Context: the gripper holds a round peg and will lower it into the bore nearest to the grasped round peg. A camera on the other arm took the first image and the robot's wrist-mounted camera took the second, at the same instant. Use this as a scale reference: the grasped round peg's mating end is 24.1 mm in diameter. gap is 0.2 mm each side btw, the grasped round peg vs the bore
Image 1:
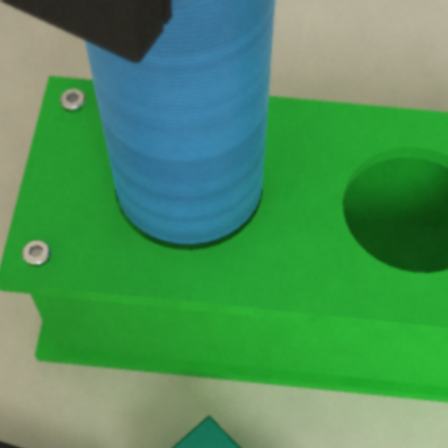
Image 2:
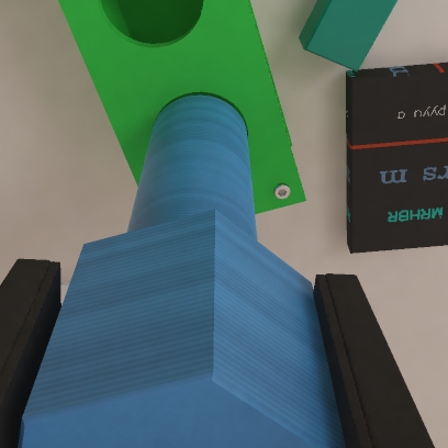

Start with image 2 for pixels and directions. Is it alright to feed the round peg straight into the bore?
Yes. It's lined up and straight, so slide it straight in.
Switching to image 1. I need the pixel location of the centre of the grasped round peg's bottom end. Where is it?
[189, 180]
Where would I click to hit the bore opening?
[189, 186]
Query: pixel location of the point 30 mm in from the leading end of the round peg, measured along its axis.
[180, 47]
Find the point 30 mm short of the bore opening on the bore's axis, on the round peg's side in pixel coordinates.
[180, 56]
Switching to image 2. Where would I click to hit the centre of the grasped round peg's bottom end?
[199, 138]
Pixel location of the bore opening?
[200, 135]
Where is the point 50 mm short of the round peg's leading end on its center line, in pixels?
[188, 292]
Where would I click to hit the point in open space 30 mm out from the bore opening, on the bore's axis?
[195, 209]
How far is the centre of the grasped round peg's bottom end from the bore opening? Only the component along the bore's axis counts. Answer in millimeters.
1.5 mm
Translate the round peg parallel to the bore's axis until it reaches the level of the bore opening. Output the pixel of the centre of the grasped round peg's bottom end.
[199, 135]
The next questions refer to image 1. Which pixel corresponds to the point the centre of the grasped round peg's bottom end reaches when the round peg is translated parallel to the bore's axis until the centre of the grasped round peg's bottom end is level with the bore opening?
[189, 185]
